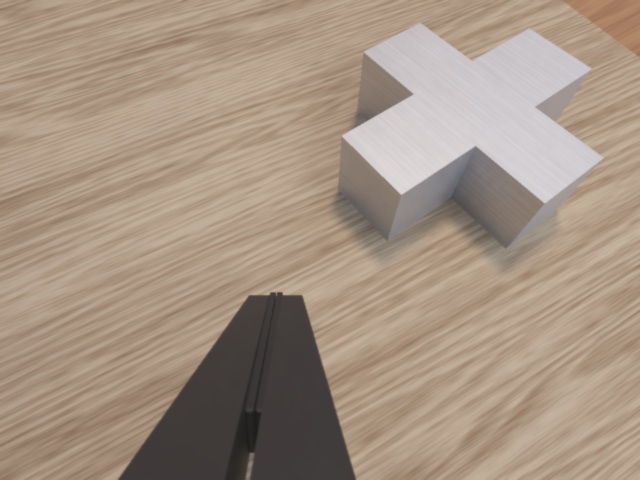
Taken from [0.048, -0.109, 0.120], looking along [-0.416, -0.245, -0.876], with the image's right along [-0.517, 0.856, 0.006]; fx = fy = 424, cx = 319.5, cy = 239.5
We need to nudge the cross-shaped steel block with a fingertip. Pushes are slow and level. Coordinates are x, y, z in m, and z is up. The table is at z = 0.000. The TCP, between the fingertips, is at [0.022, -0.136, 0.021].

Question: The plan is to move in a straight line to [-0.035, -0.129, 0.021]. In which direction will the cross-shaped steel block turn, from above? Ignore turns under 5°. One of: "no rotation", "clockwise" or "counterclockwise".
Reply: no rotation
